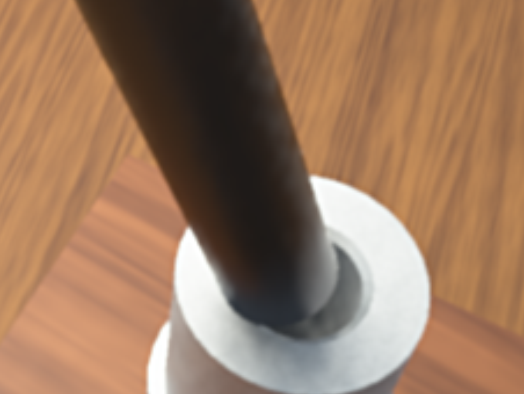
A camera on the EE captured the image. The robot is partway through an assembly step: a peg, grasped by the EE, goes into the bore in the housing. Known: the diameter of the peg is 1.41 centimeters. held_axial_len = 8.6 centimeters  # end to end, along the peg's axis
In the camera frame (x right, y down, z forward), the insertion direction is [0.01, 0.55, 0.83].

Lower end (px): [278, 273]
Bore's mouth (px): [301, 279]
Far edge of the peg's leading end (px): [290, 222]
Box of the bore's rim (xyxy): [239, 226, 364, 335]
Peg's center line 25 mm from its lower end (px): [232, 161]
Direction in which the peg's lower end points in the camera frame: [0.32, 0.52, 0.79]
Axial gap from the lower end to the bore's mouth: 3.9 mm
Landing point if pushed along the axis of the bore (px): [273, 288]
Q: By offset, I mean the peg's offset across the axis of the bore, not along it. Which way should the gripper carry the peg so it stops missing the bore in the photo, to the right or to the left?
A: It should carry it to the right.
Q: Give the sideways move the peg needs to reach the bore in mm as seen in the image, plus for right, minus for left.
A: +2.9 mm
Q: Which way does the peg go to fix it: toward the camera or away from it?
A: Away from the camera, 2.4 mm.
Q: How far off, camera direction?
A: 2.4 mm too close to the camera.
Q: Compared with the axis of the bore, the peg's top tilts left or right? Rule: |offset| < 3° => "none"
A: Left
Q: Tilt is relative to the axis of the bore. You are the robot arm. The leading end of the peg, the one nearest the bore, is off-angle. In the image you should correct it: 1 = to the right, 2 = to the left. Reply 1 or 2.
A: 2
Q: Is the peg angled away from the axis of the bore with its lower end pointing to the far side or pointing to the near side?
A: Far side
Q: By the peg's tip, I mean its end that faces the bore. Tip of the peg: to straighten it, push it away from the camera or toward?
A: Toward
